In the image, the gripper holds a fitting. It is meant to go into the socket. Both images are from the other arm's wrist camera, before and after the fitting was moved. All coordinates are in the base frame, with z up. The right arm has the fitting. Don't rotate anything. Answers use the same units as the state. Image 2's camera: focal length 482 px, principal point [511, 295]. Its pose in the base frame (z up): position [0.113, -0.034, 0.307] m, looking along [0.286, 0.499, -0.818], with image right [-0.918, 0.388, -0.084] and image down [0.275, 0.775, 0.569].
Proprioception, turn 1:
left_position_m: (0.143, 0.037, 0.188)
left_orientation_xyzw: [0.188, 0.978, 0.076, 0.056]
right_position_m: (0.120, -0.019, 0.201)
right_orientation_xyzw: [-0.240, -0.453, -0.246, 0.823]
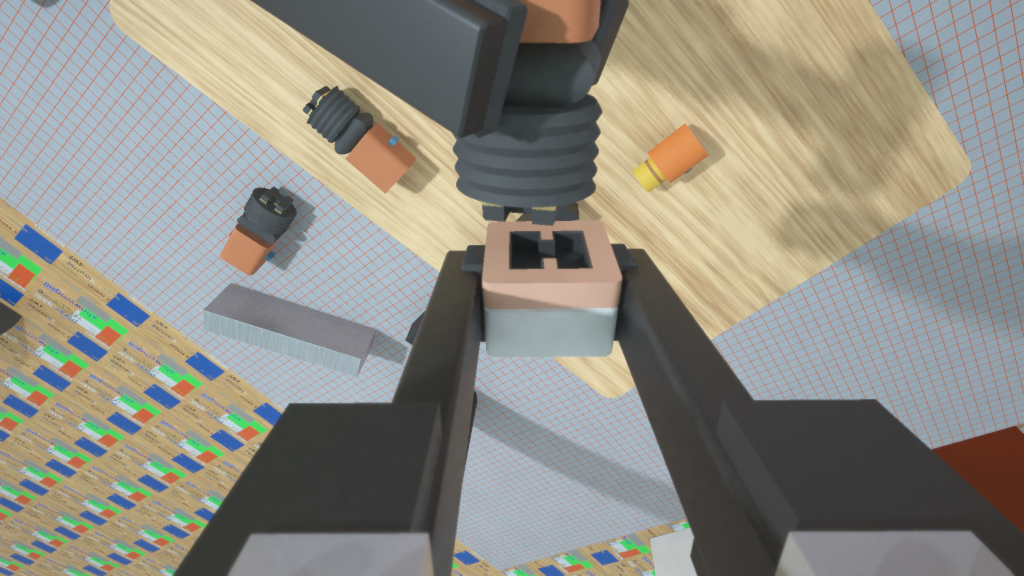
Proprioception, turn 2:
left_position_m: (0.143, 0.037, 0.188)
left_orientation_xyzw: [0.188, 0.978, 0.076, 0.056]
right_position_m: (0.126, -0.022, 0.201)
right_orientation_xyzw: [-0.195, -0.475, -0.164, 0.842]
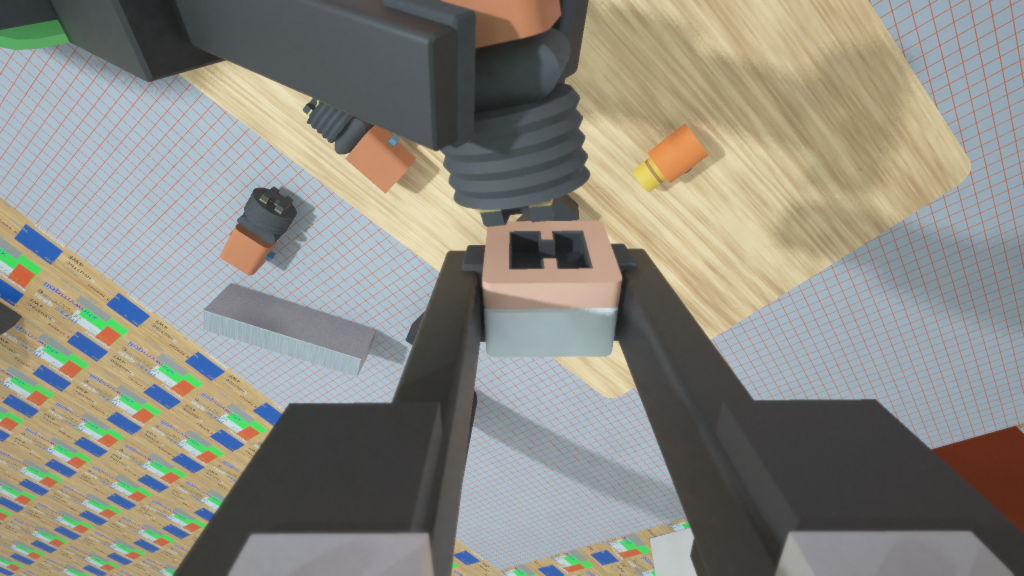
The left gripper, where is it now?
(0.143, 0.037, 0.188)
